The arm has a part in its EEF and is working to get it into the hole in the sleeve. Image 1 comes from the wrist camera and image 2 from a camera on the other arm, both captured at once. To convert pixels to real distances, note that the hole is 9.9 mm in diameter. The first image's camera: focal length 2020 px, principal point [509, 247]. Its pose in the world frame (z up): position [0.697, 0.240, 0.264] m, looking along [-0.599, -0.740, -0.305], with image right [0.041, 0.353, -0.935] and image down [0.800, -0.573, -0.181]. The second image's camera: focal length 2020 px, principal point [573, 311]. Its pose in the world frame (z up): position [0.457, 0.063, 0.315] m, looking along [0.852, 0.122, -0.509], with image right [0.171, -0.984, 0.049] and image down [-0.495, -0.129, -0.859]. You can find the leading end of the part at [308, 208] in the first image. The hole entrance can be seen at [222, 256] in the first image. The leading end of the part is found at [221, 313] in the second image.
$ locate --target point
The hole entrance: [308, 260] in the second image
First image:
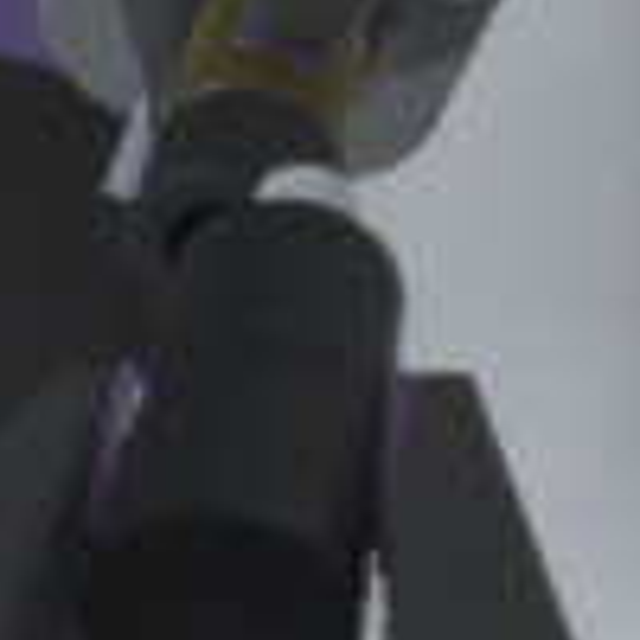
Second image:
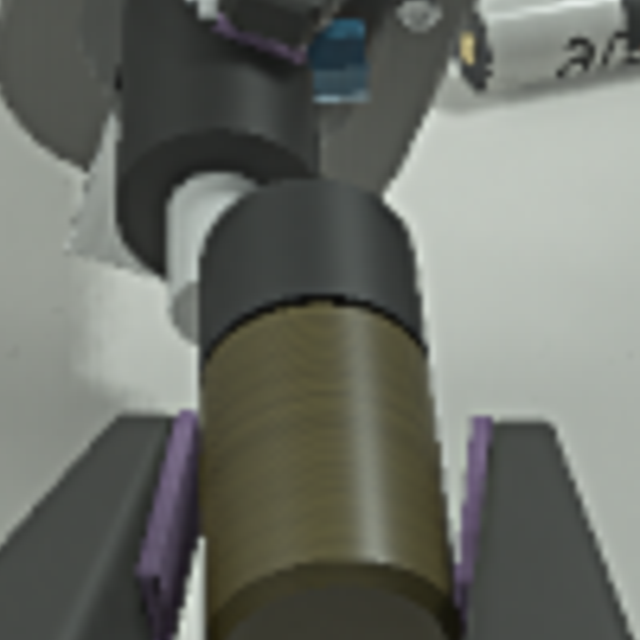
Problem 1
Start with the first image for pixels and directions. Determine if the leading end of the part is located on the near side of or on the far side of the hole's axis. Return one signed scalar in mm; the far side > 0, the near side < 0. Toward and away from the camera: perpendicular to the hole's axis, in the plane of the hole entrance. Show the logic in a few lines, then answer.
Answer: The first image: tip at [308, 208], hole at [222, 256]
The second image: tip at [221, 313], hole at [308, 260]
Let g be the gap along the axis, d the offset away from the first image's camera, and s the offset to the right in the first image
s ≈ 6.0 mm
In the first image it looks -5.7 mm out along the axis: 0.55 g + 0.83 d - 0.03 s = -5.7
In the second image it looks -3.9 mm out along the axis: 0.64 g - 0.08 d - 0.76 s = -3.9
Solving: g = 0.2 mm, d = -6.8 mm
Final answer: -6.8
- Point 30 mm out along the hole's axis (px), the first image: [162, 479]
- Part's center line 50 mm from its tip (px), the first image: [221, 623]
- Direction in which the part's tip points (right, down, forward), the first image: [0.02, -0.53, 0.85]
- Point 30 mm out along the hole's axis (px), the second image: [294, 50]
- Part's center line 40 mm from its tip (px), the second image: [217, 40]
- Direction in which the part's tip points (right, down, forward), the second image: [0.14, 0.66, -0.74]
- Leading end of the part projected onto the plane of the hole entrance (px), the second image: [221, 314]
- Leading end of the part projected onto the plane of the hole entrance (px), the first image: [308, 207]
